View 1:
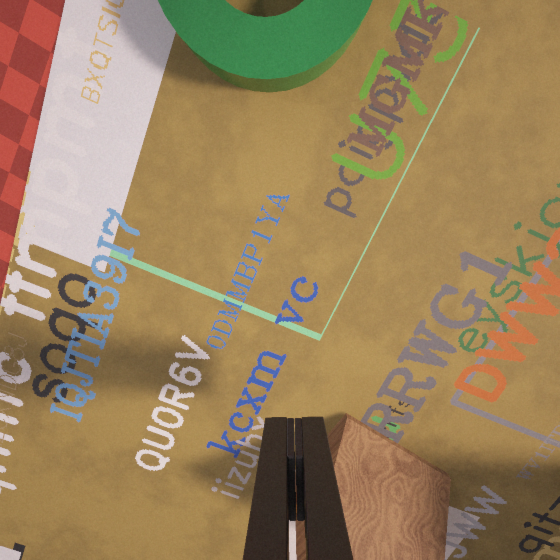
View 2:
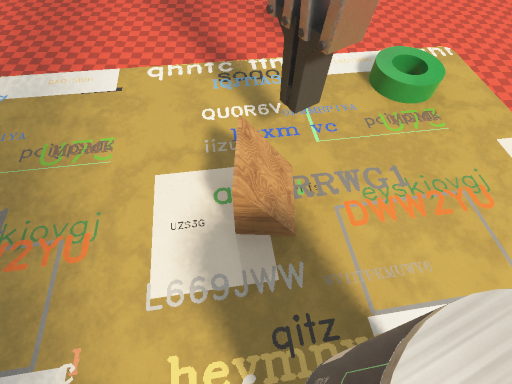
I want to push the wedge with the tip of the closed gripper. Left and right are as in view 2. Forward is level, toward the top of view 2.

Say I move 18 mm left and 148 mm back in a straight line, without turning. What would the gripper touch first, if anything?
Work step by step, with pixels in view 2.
Path of the gripper's tip: (299, 101) to (286, 335)
Height above the table: 40 mm to 40 mm
After 136 mm, a finger hits the can at (427, 321).
Answer: The can
